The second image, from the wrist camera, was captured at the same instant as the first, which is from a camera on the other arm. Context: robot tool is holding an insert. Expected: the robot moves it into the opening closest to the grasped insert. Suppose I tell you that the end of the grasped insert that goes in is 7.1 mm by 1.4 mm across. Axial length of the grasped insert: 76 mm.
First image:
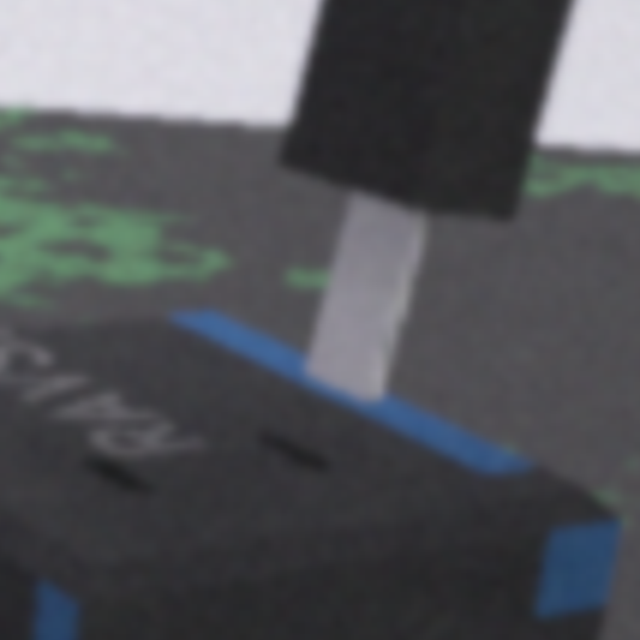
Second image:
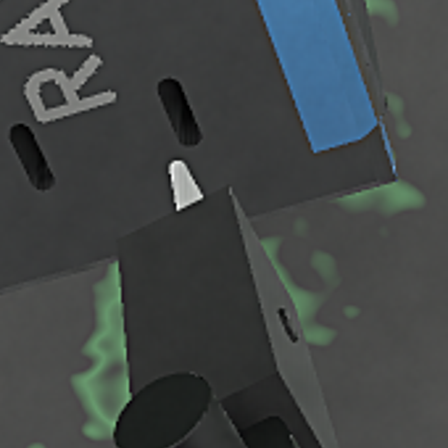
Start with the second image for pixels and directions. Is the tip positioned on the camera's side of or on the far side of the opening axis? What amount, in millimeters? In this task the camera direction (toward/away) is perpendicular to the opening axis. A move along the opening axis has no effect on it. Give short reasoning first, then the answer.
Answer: The second image: tip at (189, 188), opening at (179, 112)
The first image: tip at (341, 387), opening at (294, 451)
Let g be the gap along the axis, d the offset away from the second image's camera, and s the offset to the right in the second image
s ≈ 1.7 mm
In the second image it looks 7.0 mm out along the axis: 0.49 g + 0.87 d - 0.01 s = 7.0
In the first image it looks 5.0 mm out along the axis: 0.95 g - 0.31 d + 0.08 s = 5.0
Solving: g = 6.5 mm, d = 4.4 mm
=> 4.4 mm to the far side

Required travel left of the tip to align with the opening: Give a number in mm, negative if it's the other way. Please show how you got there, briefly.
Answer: Tip at (189, 188), opening at (179, 112)
Gap along the axis ≈ 6.6 mm
Pushed straight in, it lands at (193, 152)
Its miss has a component of 17.4 px right
Scale that way ≈ 10.05 px/mm
Offset = 17.4 / 10.05 = 1.7 mm
=> 1.7

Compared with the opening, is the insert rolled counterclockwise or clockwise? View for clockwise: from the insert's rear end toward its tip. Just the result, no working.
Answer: counterclockwise

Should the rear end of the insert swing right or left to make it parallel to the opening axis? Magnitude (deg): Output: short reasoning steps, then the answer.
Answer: Tip at (189, 188)
30 mm back along its center line: (231, 391)
If it were straight, that would be at (170, 410)
The difference has a component of 58.8 px right
At about 13.69 px/mm, that's 58.8 / 13.69 = 4.3 mm
Its rear end leans asin(4.3 / 30) = 8° that way, so its tip points left
=> 8 deg left

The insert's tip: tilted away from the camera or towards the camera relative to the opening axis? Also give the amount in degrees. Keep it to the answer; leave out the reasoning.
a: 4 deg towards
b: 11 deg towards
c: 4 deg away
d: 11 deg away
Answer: c

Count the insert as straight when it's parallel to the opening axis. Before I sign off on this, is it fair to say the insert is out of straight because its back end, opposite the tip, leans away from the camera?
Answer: No

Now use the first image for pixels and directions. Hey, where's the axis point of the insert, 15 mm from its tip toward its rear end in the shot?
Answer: (396, 184)

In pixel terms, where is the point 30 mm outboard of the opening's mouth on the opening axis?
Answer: (346, 52)

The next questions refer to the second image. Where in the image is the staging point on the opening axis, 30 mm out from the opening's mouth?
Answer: (158, 303)

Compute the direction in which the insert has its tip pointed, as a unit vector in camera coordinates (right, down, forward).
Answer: [-0.14, -0.35, 0.93]

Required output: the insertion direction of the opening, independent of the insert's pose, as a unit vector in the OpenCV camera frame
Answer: [0.01, -0.40, 0.92]

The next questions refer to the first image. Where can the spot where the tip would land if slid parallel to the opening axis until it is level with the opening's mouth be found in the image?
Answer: (330, 472)
